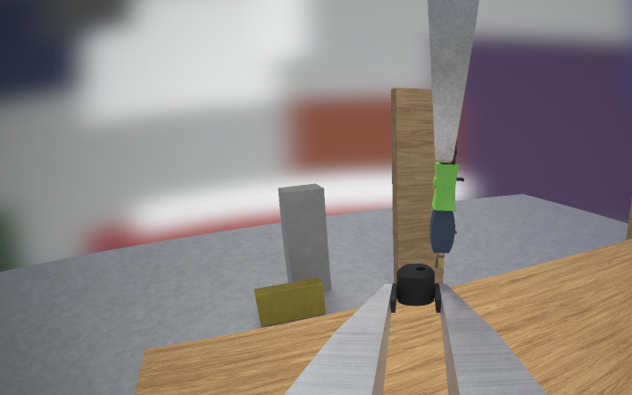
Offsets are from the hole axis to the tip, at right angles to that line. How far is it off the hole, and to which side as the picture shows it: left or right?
8.4 mm to the right
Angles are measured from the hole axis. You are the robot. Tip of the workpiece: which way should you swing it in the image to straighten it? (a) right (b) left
a
